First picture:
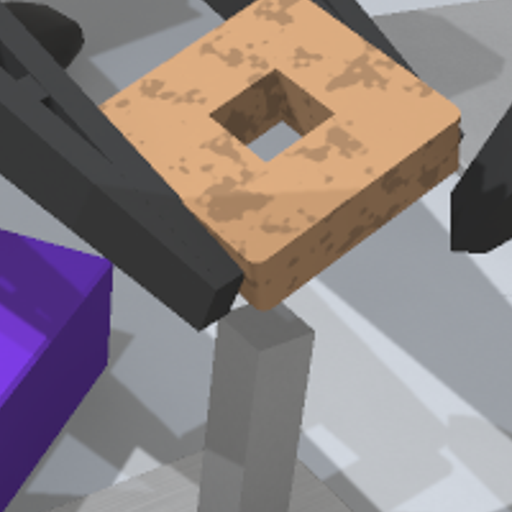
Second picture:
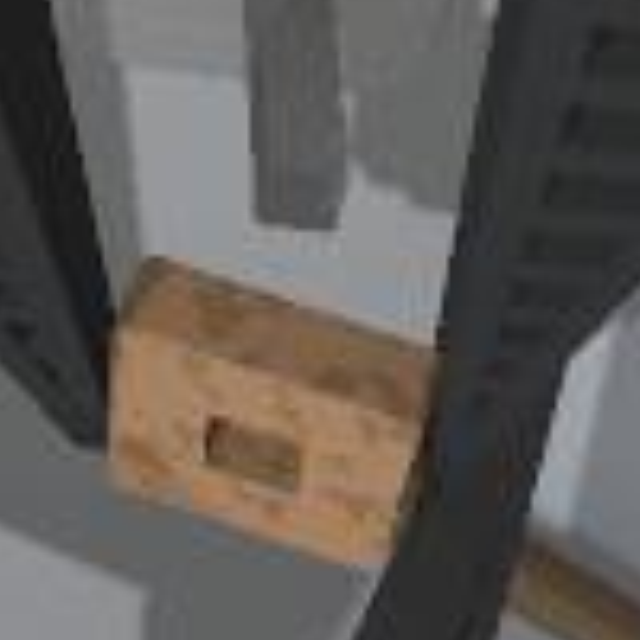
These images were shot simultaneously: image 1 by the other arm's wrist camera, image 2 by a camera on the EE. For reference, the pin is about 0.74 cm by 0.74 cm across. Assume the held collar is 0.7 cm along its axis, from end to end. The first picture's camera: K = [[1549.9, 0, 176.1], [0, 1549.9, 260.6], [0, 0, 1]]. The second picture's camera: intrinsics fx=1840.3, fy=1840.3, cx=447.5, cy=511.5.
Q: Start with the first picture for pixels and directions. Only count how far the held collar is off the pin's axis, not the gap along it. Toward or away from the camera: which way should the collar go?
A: Away from the camera

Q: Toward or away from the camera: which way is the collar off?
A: Toward the camera

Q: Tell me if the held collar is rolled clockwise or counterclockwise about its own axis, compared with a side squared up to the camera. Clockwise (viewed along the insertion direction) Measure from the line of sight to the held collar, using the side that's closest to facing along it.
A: Counterclockwise

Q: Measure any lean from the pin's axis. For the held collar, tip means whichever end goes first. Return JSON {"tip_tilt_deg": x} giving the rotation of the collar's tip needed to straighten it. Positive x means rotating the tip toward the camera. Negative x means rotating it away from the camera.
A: {"tip_tilt_deg": 19}

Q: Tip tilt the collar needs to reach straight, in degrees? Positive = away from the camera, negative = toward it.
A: -19°

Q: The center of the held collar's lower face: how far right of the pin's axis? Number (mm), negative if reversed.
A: -0.9

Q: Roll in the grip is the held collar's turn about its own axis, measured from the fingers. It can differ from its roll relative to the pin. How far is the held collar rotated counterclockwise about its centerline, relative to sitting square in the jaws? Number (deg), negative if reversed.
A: -5

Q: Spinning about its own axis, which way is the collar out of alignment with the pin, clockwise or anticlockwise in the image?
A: It's out anticlockwise.

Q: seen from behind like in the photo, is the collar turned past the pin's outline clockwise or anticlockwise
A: anticlockwise
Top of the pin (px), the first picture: (266, 322)
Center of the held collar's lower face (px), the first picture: (277, 166)
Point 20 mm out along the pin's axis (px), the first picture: (287, 159)
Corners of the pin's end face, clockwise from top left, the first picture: (218, 314), (273, 295), (315, 331), (259, 351)
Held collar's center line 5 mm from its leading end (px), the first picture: (273, 131)
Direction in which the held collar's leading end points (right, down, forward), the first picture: [0.13, 0.60, 0.79]
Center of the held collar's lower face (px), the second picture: (281, 386)
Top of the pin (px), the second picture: (302, 200)
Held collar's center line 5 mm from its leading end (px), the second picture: (262, 433)
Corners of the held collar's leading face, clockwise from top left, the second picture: (145, 249), (448, 351), (400, 505), (136, 416)
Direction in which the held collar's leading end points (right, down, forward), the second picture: [0.27, -0.82, 0.51]
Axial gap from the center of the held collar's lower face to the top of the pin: 20.7 mm
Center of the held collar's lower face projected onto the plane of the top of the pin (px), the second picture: (271, 210)
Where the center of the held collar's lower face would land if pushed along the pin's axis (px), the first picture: (256, 337)

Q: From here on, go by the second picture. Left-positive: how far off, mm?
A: 2.8 mm
